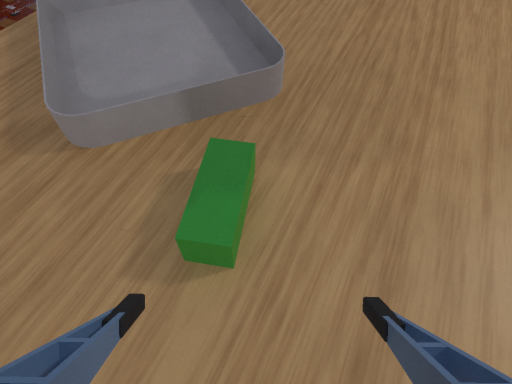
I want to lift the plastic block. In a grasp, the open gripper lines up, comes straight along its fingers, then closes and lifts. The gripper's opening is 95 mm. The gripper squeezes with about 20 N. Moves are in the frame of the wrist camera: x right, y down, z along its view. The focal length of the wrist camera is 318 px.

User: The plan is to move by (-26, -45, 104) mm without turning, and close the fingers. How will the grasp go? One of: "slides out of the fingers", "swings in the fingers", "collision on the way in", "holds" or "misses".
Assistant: holds
